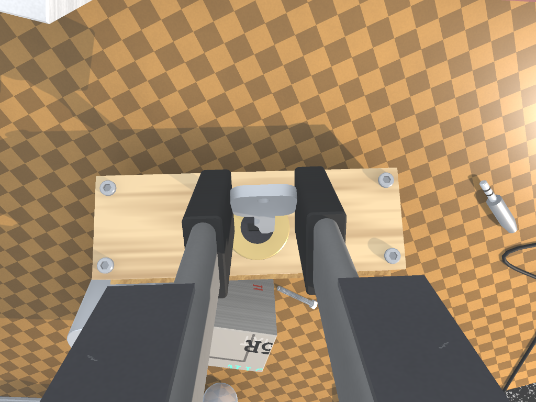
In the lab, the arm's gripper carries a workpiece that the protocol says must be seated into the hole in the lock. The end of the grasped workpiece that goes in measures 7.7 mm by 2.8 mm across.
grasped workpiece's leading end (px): (264, 230)
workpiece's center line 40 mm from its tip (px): (263, 197)
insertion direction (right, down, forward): [-0.02, 0.18, 0.98]
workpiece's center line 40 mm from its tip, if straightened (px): (266, 216)
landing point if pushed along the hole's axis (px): (264, 230)
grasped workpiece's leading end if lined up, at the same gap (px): (257, 226)
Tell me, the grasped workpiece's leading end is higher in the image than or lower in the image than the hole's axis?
lower
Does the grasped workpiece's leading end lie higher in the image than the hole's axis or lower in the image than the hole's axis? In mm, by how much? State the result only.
lower, 1 mm
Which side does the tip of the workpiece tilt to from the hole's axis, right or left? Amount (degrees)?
right, 1°
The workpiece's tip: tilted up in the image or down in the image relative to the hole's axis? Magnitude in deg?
down, 9°
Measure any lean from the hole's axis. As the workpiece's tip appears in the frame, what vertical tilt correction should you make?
Tip tilted up
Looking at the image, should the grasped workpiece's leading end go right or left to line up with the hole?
left
